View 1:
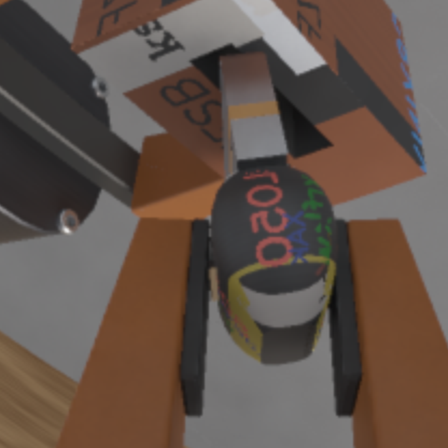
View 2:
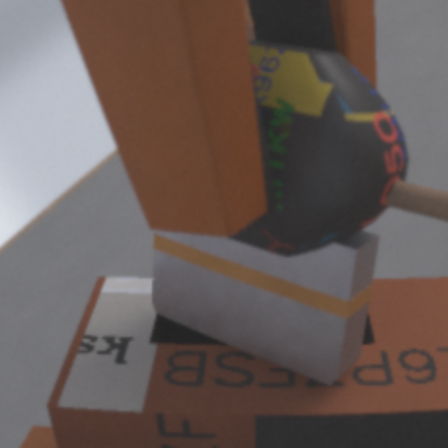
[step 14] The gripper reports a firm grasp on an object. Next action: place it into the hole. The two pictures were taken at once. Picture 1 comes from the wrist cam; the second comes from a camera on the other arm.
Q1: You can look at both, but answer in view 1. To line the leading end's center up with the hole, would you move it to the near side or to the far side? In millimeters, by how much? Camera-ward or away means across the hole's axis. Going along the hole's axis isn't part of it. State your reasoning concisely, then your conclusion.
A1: View 1: leading end at (241, 112), hole at (266, 106)
View 2: leading end at (249, 339), hole at (262, 329)
Let g be the gap along the axis, d the offset away from view 1's camera, and s the offset to the right in view 1
s ≈ -3.3 mm
In view 1 it looks 0.8 mm out along the axis: 0.79 g + 0.61 d + 0.01 s = 0.8
In view 2 it looks -1.2 mm out along the axis: 0.81 g - 0.33 d + 0.49 s = -1.2
Solving: g = 0.7 mm, d = 0.5 mm
Final answer: 0.5 mm to the near side

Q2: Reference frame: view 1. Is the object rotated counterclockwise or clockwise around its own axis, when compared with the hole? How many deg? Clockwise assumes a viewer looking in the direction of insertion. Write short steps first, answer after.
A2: Across its leading end, its midline runs from (222, 114) to (261, 109)
Matched to the hole, that would run from (225, 120) to (258, 103)
So it's rolled about 33° clockwise
Final answer: 33° clockwise

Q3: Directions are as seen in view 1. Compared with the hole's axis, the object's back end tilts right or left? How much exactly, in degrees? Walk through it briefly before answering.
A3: Leading end at (241, 112)
30 mm back along its center line: (281, 314)
If it were straight, that would be at (236, 317)
The difference has a component of 44.6 px right
At about 8.96 px/mm, that's 44.6 / 8.96 = 5.0 mm
Its back end leans asin(5.0 / 30) = 10° that way, so its leading end points left
Final answer: 10° right

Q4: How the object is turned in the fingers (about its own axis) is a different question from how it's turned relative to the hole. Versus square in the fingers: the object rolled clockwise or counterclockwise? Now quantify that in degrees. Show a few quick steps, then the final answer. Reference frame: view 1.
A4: Across its leading end, its midline runs from (222, 114) to (261, 109)
Square in the fingers, that would run from (222, 114) to (261, 109)
So it's rolled about 0°
Final answer: 0°

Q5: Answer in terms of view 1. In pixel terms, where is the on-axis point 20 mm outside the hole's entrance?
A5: (266, 235)

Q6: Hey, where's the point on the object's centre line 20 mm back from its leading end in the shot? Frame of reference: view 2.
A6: (265, 176)

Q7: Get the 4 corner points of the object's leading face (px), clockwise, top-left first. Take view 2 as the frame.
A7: (155, 312), (183, 299), (352, 365), (330, 385)

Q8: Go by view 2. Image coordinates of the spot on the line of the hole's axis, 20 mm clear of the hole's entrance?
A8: (261, 178)

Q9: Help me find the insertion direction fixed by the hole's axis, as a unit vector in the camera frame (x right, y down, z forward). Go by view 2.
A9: [0.00, 0.94, 0.35]

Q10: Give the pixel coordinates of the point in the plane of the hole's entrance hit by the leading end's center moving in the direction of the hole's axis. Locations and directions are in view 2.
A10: (249, 343)

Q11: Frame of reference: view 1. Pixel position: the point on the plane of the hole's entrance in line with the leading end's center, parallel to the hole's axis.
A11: (241, 108)
